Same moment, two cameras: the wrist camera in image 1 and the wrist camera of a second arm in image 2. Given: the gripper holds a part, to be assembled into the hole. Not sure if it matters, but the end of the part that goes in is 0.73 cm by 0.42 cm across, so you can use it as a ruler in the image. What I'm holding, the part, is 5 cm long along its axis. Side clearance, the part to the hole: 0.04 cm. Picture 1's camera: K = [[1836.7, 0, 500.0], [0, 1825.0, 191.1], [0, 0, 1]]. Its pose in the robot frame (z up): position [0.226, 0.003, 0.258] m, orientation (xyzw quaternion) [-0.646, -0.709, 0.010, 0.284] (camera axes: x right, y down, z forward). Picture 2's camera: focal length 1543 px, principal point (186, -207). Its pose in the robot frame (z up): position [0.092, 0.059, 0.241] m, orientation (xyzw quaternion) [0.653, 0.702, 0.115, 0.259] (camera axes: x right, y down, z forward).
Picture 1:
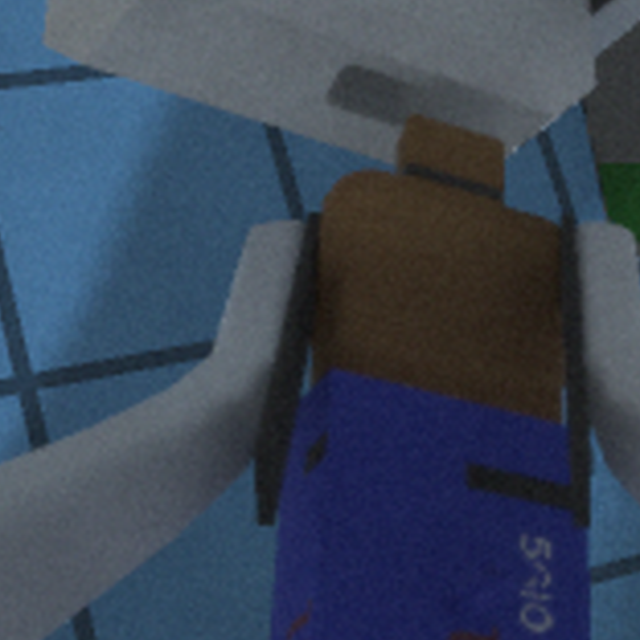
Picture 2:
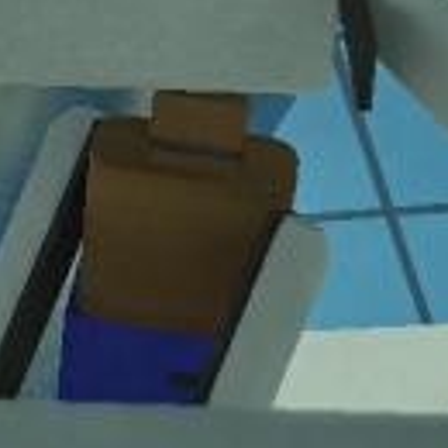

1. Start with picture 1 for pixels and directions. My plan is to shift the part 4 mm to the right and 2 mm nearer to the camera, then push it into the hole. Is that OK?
No. That move goes the wrong way. Swing the part's tail end 3° to the right, pivoting on its tip. Turn it 7° clockwise, as seen from its tail end. Shift the part 4 mm to the left and 2 mm nearer to the camera. Then guide it straight in.
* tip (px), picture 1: (445, 141)
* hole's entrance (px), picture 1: (381, 98)
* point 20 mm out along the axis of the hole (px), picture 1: (385, 364)
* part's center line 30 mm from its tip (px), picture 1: (434, 557)
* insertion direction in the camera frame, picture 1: [-0.05, -0.85, 0.52]
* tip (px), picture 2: (204, 83)
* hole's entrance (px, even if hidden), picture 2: (141, 56)
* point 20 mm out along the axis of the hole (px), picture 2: (133, 267)
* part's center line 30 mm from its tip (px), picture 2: (166, 383)
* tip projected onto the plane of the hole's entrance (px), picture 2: (205, 61)
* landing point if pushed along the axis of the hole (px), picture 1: (444, 116)
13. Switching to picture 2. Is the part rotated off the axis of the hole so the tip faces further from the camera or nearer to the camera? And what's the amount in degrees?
0°
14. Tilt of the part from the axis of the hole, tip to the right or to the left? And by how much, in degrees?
right, 3°
